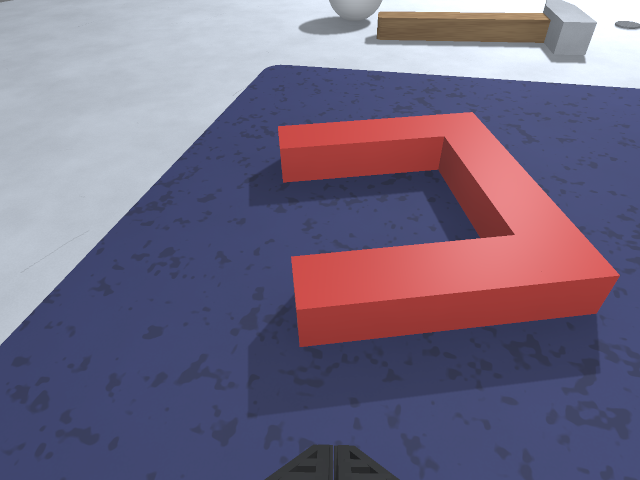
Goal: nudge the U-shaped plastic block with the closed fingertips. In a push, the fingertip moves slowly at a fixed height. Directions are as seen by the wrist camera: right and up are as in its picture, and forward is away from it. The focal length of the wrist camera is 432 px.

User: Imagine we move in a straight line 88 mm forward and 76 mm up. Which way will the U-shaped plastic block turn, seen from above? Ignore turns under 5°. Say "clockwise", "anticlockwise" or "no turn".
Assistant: clockwise
